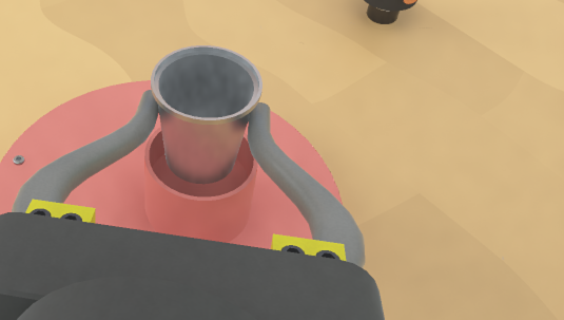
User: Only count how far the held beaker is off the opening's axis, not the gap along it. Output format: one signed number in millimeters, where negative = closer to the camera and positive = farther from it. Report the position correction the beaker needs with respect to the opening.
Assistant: 3

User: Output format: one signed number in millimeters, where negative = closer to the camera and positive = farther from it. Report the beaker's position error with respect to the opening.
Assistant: -3
